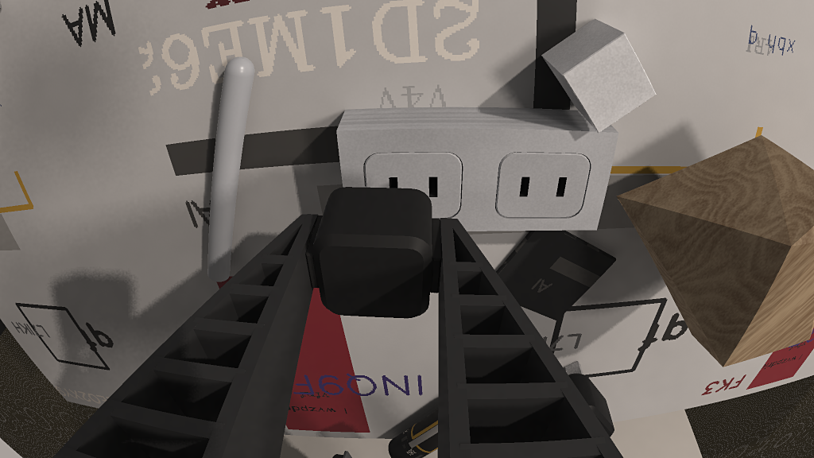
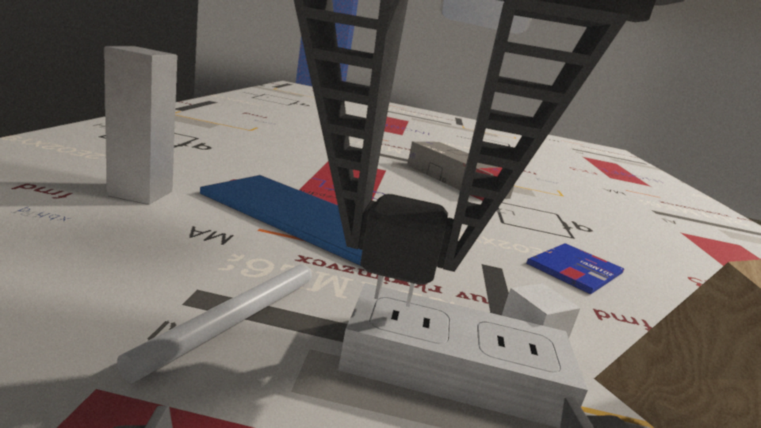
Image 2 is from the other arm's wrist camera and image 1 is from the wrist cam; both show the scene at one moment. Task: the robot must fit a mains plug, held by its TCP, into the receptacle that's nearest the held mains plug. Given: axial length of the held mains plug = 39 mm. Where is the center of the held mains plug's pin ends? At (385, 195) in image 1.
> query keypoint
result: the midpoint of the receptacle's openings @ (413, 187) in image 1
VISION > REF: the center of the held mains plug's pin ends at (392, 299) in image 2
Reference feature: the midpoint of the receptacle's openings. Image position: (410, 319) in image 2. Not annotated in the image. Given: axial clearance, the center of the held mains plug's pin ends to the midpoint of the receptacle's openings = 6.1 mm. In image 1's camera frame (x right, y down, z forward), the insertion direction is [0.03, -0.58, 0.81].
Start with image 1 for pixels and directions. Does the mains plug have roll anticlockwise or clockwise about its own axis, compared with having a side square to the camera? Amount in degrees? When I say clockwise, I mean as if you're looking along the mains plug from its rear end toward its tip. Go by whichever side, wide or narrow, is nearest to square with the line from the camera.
8° anticlockwise
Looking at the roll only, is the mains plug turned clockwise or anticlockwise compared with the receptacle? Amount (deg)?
2° clockwise
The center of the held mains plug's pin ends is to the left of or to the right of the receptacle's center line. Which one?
Left
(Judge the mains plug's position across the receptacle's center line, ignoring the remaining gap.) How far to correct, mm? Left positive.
-8.7 mm
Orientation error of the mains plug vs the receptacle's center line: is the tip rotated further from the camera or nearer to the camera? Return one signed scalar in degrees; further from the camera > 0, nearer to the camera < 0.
-2
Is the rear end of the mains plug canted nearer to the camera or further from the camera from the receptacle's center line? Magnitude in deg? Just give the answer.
2° further
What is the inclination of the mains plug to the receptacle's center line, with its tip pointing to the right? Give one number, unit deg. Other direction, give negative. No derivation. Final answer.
1
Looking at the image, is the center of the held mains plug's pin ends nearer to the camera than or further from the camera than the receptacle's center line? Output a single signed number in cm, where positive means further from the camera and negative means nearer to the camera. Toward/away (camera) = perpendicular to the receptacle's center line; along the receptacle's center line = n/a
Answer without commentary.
-0.02
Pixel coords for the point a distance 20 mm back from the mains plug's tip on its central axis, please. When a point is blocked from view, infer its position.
(379, 235)
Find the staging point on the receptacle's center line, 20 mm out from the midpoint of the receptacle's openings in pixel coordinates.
(412, 223)
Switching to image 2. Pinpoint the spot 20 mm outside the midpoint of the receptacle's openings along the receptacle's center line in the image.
(421, 274)
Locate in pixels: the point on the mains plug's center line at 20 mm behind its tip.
(401, 254)
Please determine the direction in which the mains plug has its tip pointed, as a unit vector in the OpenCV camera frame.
[-0.16, 0.92, 0.37]
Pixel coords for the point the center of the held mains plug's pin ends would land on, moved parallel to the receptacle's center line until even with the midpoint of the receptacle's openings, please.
(390, 312)
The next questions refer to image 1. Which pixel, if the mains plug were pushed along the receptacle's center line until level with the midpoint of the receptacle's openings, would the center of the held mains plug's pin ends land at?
(386, 185)
